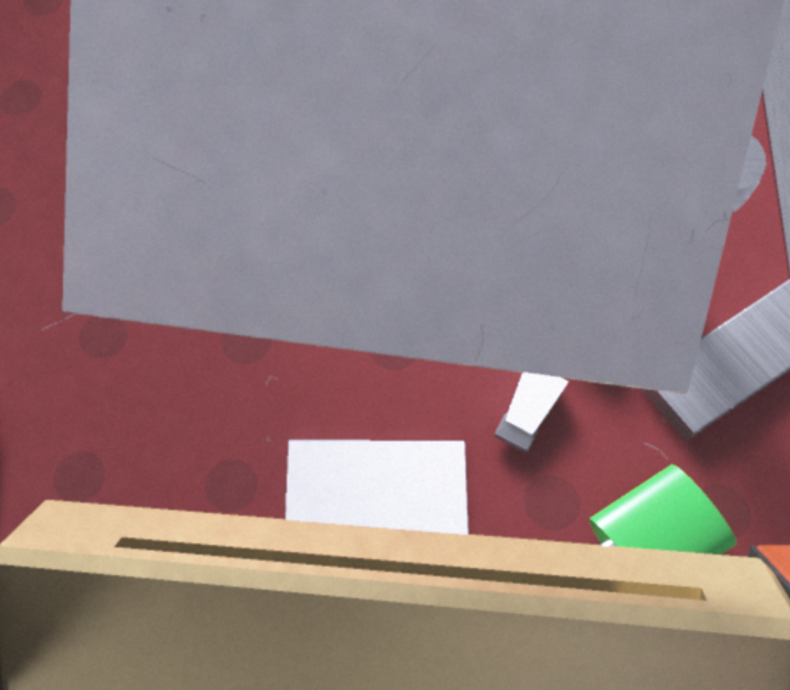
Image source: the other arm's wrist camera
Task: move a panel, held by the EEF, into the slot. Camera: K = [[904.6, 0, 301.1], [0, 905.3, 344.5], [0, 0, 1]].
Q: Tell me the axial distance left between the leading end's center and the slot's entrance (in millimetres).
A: 25

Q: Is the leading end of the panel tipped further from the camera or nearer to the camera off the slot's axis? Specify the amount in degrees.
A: 1 deg further

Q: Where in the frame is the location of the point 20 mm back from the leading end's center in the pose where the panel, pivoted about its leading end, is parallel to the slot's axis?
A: (370, 156)

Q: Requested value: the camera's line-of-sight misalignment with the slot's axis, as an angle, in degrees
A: 60

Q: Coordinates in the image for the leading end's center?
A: (367, 349)

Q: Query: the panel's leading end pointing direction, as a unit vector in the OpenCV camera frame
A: [-0.10, 0.95, 0.30]

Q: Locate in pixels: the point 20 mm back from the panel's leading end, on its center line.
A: (392, 157)

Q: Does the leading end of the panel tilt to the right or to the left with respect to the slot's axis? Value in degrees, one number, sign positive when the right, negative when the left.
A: -6

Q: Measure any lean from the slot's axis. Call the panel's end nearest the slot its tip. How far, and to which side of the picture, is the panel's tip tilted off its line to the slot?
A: 6° to the left

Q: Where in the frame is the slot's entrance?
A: (394, 566)

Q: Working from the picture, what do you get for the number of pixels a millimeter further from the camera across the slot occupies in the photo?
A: 4.5

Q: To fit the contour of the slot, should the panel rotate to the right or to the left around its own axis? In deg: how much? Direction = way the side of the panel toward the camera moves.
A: 4 deg left

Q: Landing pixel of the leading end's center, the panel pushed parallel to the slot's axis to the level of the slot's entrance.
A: (363, 565)
